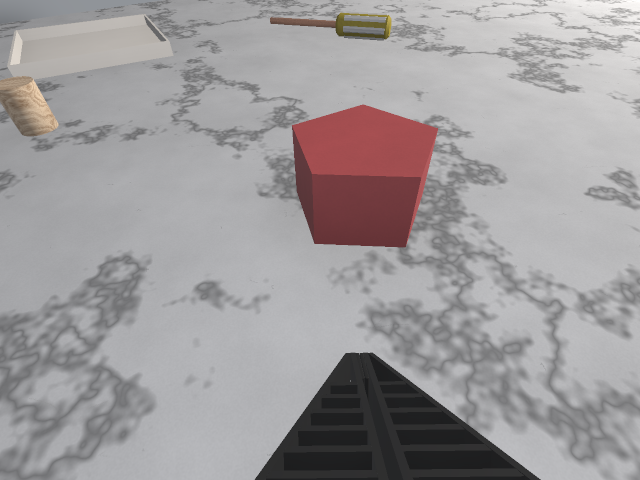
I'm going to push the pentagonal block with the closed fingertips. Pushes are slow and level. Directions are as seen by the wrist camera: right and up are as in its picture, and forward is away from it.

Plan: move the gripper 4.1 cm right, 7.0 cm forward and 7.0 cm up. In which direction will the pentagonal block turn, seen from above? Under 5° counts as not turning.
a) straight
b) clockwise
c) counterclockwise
c
